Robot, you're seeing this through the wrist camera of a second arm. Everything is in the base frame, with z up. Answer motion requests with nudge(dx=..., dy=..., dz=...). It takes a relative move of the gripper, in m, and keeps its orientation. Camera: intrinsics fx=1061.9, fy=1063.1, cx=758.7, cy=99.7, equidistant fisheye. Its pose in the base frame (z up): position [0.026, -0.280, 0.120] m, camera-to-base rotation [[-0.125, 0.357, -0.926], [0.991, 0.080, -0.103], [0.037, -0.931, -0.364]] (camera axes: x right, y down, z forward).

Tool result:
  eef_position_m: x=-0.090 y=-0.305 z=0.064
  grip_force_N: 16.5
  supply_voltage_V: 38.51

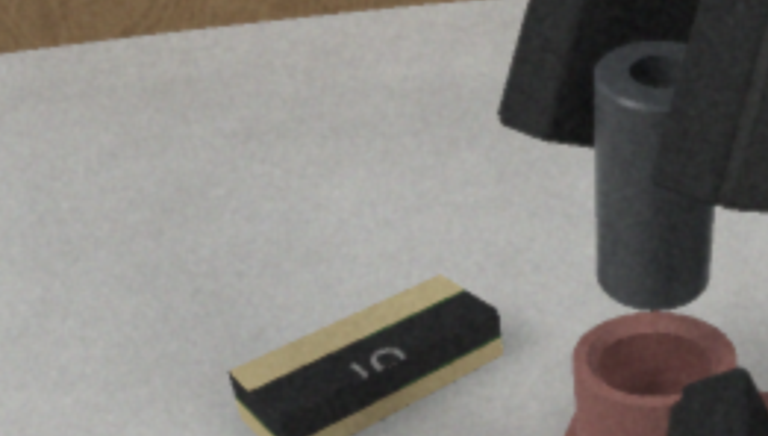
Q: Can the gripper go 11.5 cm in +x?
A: nudge(dx=0.115, dy=0.000, dz=0.000)
